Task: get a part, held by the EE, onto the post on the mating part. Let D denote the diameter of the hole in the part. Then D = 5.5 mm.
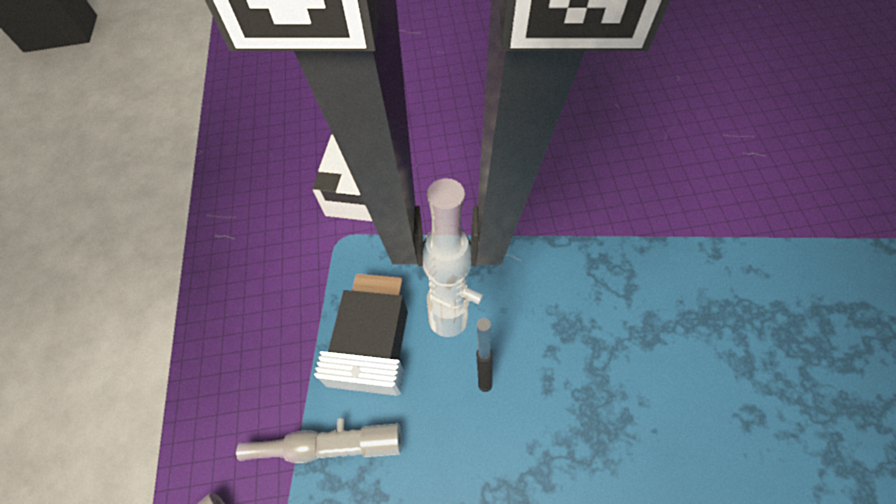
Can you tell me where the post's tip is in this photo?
(483, 324)
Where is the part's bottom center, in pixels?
(448, 318)
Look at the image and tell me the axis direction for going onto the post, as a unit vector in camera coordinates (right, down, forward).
[0.07, 0.49, 0.87]
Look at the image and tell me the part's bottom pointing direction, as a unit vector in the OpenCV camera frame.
[0.01, 0.49, 0.87]
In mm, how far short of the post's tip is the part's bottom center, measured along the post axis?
7.7 mm
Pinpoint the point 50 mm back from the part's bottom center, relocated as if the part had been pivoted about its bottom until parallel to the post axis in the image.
(436, 253)
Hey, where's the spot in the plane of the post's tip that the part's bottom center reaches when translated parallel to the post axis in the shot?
(449, 326)
